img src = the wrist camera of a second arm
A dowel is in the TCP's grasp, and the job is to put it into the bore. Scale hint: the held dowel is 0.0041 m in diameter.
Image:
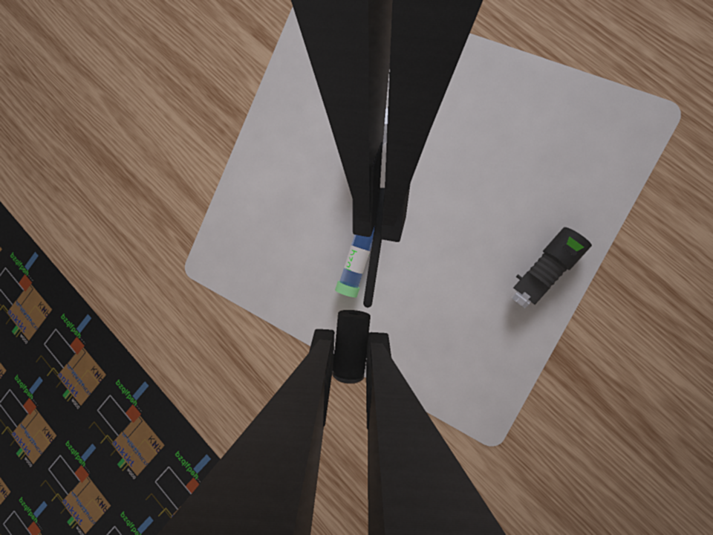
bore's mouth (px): (354, 313)
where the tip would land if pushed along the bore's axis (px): (367, 308)
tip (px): (367, 307)
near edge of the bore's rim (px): (354, 314)

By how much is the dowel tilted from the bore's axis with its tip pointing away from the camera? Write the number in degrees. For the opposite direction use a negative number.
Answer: -0.6
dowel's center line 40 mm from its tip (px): (380, 217)
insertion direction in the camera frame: [-0.10, 0.99, 0.10]

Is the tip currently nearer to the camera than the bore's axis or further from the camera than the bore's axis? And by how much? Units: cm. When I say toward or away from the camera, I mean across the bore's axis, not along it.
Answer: further, 1.3 cm

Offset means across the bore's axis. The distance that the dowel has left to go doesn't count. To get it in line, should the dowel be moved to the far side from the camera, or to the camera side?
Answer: To the camera side, 13 mm.
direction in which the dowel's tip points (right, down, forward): [-0.14, 0.99, 0.09]
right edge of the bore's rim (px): (360, 313)
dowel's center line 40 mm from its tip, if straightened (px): (376, 216)
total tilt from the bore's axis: 2.7 degrees
